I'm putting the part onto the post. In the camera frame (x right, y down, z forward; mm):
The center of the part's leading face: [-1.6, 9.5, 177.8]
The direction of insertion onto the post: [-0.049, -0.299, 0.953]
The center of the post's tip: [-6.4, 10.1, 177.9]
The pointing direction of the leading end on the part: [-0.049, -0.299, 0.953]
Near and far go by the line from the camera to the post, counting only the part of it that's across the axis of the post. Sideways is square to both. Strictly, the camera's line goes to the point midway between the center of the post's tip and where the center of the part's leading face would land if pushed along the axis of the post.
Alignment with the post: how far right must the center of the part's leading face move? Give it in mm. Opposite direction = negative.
-4.8
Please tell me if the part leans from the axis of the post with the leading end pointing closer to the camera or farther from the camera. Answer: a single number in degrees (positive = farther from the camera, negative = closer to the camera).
0
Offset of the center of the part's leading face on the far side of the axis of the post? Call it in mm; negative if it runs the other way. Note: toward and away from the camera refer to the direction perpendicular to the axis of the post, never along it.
-0.3
